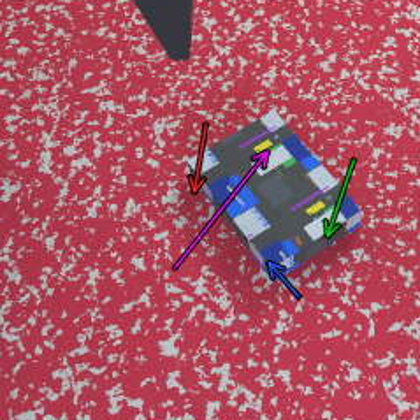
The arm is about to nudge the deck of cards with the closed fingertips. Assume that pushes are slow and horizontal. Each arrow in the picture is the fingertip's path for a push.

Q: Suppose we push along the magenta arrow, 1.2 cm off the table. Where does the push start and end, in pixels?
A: From (174, 268) to (267, 152)

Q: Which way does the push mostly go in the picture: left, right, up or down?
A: up

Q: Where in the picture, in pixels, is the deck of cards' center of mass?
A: (273, 193)

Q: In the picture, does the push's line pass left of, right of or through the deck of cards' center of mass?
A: Left of it

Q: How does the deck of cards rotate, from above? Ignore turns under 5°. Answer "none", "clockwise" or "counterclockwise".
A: clockwise
